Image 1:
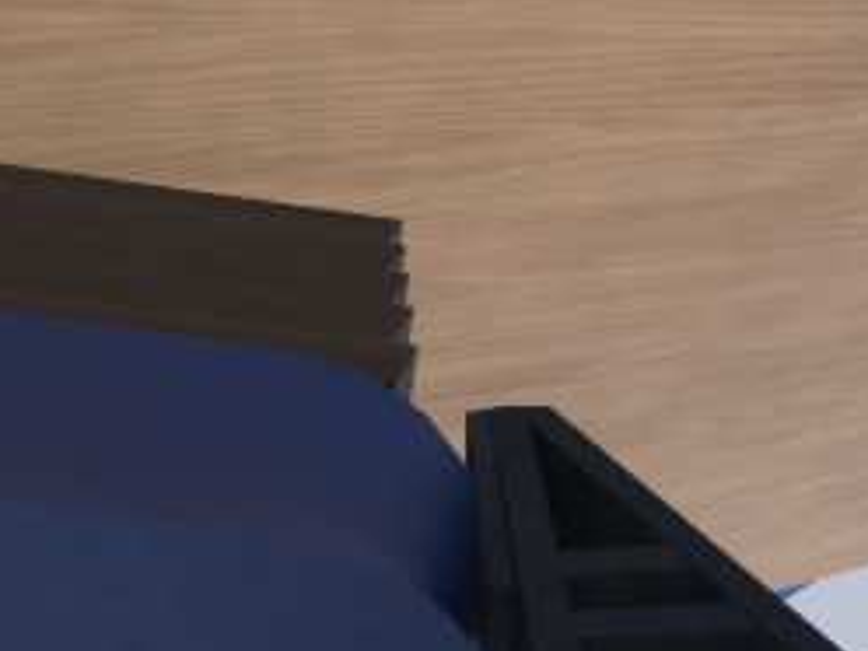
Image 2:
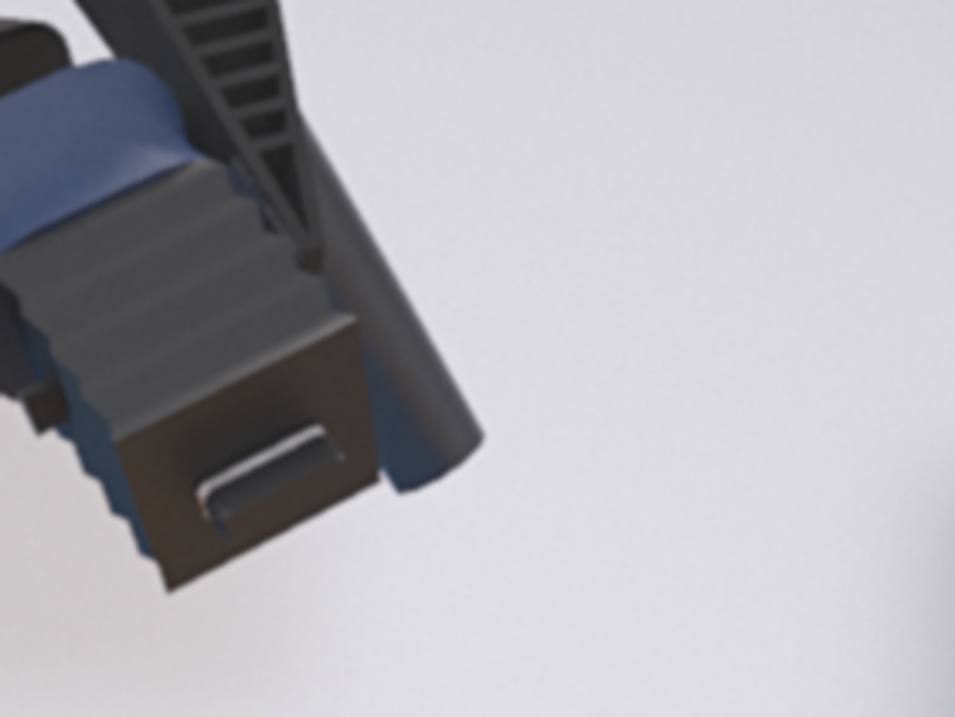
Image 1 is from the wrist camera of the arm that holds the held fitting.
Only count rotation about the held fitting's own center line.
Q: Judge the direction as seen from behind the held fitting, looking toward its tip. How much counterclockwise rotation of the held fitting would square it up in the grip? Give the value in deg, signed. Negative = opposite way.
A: +11
